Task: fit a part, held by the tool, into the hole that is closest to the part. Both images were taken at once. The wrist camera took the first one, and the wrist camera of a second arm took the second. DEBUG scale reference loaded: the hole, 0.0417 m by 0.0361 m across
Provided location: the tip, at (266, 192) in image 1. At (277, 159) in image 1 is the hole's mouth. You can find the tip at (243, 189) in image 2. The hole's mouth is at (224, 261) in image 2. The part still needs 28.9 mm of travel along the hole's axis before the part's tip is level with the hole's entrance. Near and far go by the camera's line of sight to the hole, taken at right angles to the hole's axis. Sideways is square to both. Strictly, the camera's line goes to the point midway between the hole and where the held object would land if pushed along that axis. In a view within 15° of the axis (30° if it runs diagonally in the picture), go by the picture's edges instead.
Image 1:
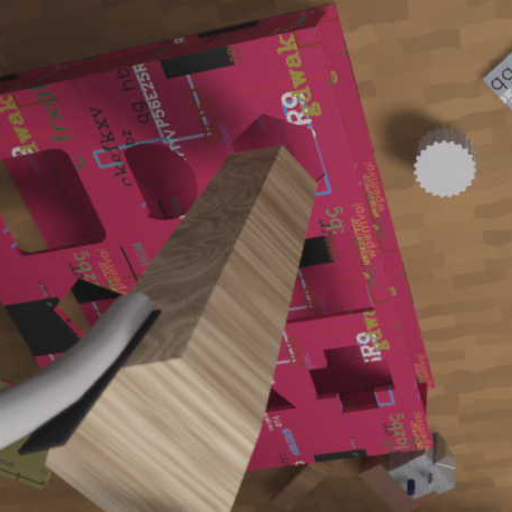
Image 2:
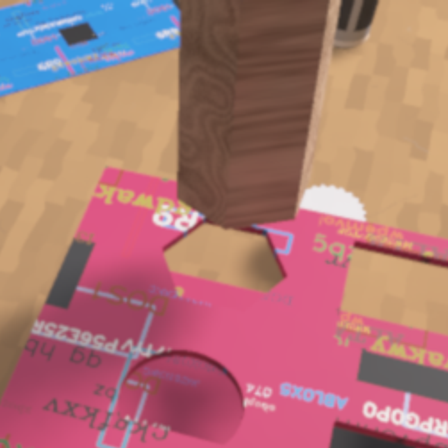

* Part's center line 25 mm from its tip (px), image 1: (256, 215)
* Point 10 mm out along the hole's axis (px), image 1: (272, 169)
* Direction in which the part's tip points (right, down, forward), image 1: [-0.06, -0.35, 0.94]
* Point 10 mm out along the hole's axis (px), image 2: (228, 239)
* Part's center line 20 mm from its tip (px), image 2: (249, 125)
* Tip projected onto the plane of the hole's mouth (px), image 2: (230, 258)
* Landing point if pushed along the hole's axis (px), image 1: (283, 162)
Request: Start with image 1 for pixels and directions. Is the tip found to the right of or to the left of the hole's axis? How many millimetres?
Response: 2.5 mm right
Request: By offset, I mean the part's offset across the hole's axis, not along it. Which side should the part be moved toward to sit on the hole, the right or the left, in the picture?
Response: left
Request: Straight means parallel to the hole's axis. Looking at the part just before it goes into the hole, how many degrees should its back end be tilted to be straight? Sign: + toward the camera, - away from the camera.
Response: -9.2°
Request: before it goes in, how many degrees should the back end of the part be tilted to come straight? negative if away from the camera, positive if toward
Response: -9.2°
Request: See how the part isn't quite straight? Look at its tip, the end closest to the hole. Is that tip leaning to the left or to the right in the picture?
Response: Left
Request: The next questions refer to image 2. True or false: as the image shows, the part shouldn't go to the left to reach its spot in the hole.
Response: False
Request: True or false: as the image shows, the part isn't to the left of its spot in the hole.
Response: True
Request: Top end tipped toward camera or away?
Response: away
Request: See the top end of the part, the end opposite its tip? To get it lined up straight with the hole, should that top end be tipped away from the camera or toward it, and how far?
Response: Toward the camera, 7.9 degrees.
